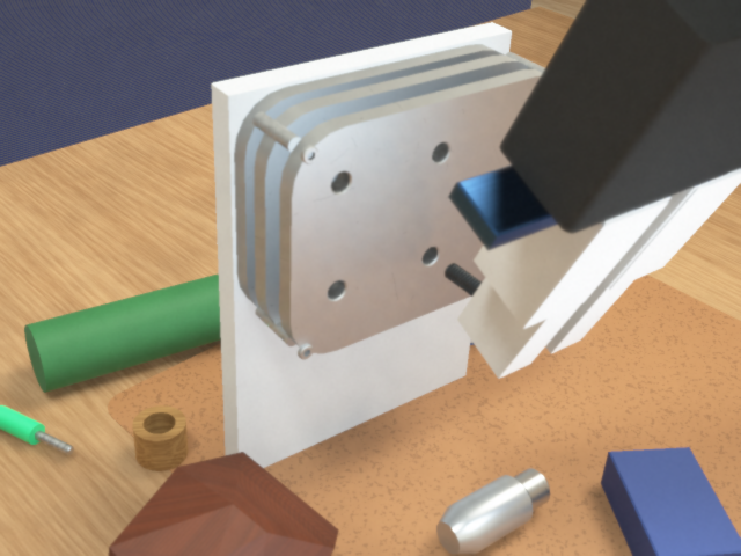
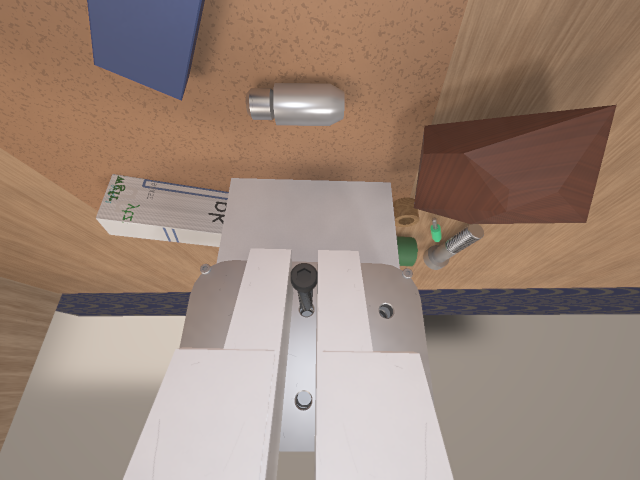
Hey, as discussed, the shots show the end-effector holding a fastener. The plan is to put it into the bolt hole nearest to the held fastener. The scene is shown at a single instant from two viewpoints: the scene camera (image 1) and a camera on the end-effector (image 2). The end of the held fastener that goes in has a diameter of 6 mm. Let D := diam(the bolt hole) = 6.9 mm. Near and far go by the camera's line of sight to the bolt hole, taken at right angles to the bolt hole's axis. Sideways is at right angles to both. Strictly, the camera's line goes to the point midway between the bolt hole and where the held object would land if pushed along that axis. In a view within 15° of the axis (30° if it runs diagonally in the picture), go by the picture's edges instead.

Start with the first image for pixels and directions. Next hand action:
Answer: It's lined up and straight, so push it straight in.
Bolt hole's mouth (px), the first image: (431,256)
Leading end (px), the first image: (450,270)
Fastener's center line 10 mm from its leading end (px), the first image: (470,284)
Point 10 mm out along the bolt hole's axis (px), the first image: (449,269)
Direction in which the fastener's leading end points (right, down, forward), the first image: [-0.60, -0.47, 0.65]
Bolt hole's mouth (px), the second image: (306,309)
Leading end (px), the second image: (306,304)
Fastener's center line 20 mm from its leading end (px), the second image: (305,293)
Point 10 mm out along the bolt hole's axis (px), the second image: (306,304)
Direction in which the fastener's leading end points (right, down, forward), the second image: [-0.03, 0.42, 0.91]
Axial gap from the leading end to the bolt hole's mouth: 10.4 mm
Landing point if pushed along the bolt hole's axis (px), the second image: (306,309)
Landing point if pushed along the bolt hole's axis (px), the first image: (431,256)
